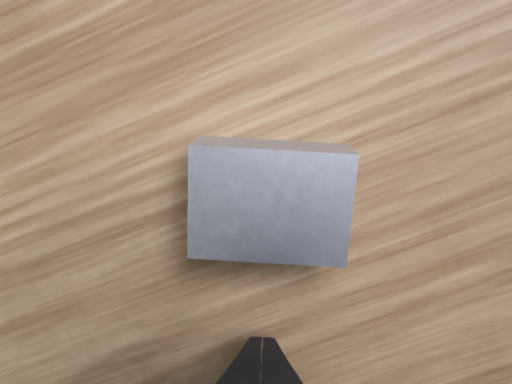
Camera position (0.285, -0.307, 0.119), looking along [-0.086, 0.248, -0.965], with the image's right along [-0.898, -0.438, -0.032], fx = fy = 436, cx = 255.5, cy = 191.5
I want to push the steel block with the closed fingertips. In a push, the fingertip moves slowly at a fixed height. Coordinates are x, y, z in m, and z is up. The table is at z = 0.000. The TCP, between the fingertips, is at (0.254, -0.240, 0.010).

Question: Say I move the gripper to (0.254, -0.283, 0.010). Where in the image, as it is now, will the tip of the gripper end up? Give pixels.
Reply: (335, 214)

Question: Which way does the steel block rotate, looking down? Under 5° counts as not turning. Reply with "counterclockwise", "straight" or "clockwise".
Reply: counterclockwise
